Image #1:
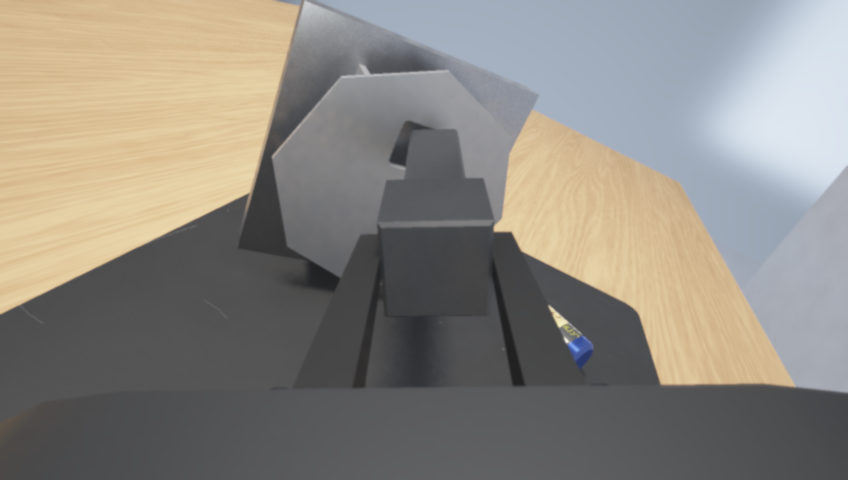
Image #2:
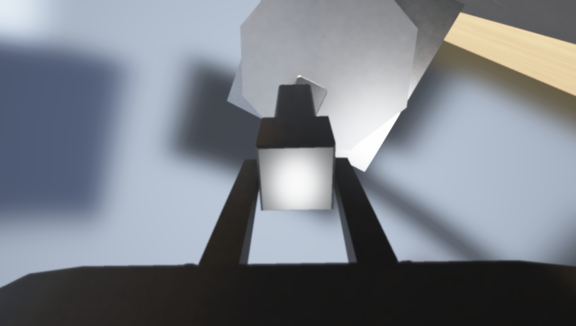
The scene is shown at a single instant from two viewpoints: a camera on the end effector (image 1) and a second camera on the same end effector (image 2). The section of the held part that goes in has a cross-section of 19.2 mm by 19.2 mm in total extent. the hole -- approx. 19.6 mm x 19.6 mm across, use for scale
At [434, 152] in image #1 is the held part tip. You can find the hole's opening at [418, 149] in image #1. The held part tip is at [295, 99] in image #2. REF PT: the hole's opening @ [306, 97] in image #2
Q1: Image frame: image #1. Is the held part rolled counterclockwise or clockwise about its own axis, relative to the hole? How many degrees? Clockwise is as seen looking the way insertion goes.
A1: Counterclockwise, 24°
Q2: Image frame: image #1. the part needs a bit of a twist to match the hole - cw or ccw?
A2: cw
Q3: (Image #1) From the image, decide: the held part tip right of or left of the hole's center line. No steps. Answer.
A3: Right
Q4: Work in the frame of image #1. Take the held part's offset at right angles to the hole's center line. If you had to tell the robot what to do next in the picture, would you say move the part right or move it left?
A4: I'd say move it left.
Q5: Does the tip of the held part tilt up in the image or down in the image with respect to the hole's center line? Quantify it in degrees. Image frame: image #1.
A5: Down, 6°
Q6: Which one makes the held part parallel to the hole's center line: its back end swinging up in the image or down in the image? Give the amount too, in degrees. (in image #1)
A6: Down, 6°
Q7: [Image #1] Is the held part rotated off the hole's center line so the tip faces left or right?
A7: Right
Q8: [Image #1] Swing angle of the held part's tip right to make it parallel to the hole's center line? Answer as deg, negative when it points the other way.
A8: -15
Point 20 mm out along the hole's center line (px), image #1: [430, 169]
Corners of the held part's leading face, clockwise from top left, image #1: [412, 131], [455, 130], [455, 171], [413, 172]
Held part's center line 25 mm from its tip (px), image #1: [434, 173]
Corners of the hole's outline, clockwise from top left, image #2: [298, 75], [327, 90], [313, 118], [285, 104]
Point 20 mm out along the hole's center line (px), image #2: [297, 104]
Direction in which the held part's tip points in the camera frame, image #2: [0.01, -0.46, 0.89]
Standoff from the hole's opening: 6 mm
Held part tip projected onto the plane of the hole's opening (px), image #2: [297, 98]
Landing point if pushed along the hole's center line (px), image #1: [430, 146]
